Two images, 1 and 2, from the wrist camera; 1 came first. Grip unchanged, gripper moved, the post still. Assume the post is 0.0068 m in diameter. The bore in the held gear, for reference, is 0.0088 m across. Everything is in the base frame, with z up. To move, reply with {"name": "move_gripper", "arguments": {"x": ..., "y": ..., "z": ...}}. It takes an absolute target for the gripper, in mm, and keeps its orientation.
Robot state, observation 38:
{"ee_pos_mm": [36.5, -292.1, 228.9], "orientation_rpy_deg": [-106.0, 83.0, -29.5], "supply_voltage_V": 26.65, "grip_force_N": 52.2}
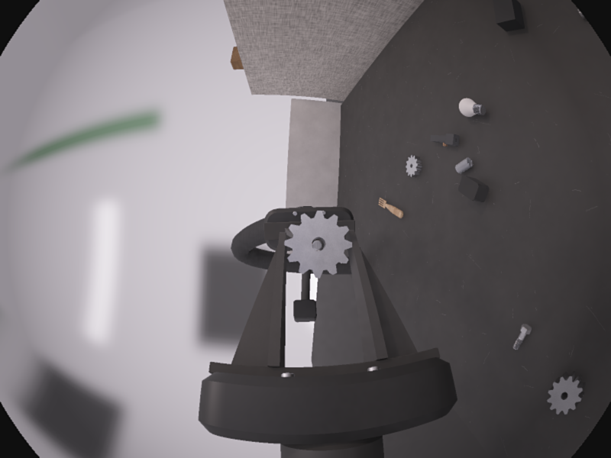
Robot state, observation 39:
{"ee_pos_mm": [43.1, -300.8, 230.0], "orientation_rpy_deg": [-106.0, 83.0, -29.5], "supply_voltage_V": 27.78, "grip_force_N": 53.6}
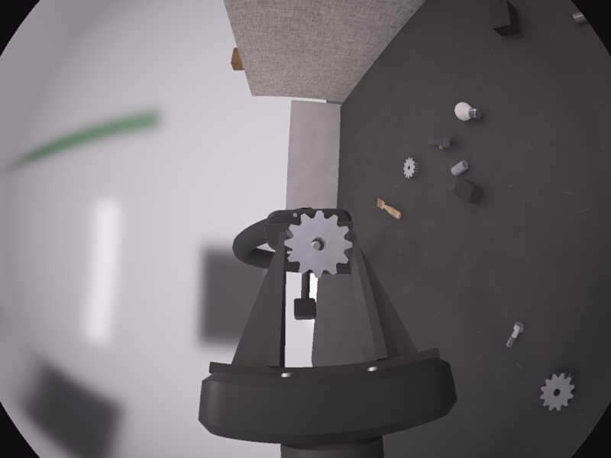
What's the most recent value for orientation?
[-106.0, 83.0, -29.5]

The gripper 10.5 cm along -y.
{"name": "move_gripper", "arguments": {"x": 43.1, "y": -405.8, "z": 230.0}}
